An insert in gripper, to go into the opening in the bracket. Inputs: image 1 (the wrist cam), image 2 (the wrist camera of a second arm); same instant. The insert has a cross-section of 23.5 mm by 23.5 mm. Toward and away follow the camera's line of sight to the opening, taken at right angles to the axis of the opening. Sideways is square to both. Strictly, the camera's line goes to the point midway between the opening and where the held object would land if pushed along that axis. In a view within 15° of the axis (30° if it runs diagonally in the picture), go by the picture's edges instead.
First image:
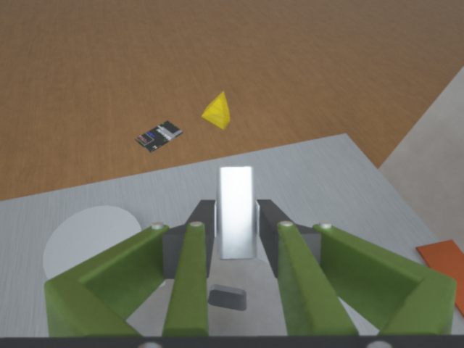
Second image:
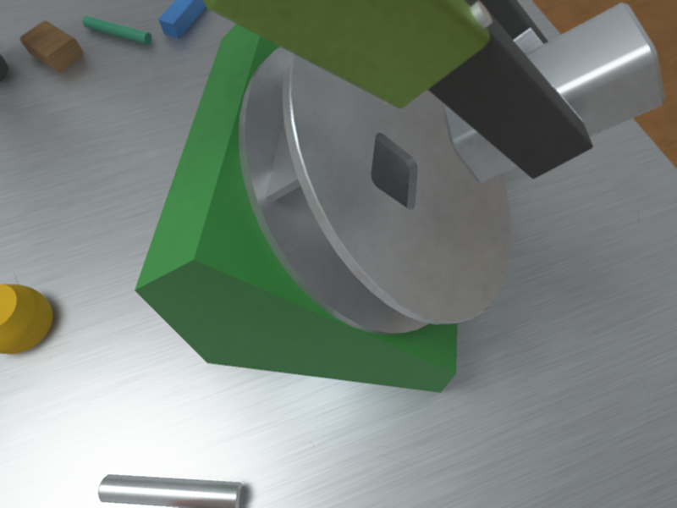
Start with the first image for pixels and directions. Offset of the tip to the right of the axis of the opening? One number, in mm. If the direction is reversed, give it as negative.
1.1
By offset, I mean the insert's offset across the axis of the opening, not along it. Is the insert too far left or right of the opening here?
right
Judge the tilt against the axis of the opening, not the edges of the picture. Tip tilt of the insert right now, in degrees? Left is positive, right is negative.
-11.5°
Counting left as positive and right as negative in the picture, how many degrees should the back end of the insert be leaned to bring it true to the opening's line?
-11.5°
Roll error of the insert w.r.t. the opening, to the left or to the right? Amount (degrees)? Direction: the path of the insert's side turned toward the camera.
right, 3.2°
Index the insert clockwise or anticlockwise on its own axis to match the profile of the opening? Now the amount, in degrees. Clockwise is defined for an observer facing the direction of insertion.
clockwise, 3.2°
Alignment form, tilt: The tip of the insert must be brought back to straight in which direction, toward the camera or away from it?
The tip must be brought back 10.5° away from the camera.
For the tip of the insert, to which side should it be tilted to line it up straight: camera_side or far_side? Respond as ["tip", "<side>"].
["tip", "far_side"]
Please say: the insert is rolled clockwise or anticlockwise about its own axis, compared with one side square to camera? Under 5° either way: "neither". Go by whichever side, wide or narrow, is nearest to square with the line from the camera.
neither
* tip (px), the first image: (236, 255)
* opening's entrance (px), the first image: (227, 296)
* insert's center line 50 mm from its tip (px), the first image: (235, 175)
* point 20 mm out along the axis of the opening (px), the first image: (233, 267)
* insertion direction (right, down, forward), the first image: [-0.16, 0.98, 0.13]
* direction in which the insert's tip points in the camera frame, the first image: [0.02, 1.00, -0.07]
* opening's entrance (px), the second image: (395, 171)
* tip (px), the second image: (459, 142)
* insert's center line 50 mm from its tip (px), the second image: (626, 62)
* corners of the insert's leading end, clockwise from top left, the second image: (440, 100), (466, 137), (478, 183), (451, 148)
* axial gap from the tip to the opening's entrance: 27.8 mm
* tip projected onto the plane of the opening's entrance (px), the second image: (395, 173)
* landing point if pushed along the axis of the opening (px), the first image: (229, 296)
